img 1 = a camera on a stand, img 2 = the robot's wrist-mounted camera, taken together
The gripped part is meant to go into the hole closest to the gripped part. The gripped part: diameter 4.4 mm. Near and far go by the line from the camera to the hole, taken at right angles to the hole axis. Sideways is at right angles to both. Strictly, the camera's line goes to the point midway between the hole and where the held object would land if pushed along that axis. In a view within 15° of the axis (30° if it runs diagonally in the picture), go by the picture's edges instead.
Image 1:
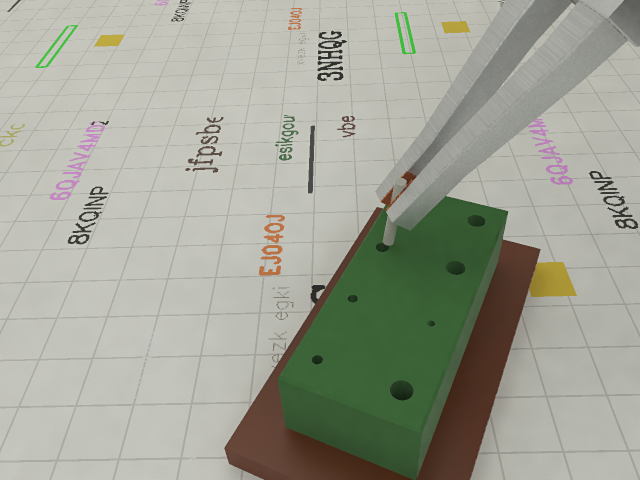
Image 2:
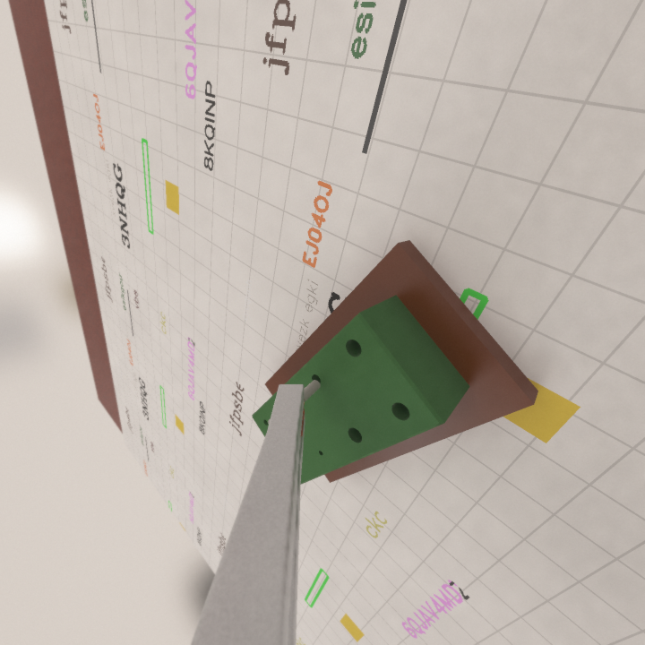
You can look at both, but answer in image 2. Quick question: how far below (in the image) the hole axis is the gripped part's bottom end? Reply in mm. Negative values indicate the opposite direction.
1.7
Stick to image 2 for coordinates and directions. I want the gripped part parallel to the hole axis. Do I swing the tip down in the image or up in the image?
down
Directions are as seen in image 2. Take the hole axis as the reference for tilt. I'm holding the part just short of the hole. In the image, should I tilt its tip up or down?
Down
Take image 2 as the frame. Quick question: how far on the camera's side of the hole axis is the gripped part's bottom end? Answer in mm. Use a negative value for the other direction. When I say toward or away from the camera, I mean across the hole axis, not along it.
1.4
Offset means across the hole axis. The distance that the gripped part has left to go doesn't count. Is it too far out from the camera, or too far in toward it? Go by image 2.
Too far in toward the camera, 1.4 mm.
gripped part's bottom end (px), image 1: (388, 242)
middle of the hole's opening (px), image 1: (382, 247)
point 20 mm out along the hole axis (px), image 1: (383, 207)
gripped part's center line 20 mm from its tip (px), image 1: (396, 202)
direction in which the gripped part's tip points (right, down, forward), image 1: [-0.09, 0.72, 0.69]
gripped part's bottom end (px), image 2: (316, 383)
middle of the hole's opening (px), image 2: (316, 379)
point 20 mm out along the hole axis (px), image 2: (284, 400)
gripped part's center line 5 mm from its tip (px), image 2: (310, 389)
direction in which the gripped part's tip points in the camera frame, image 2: [0.53, -0.36, 0.76]
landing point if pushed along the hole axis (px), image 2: (319, 381)
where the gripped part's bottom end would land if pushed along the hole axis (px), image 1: (387, 246)
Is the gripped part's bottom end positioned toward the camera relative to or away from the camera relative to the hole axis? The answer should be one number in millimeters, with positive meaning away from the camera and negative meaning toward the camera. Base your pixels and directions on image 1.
0.6
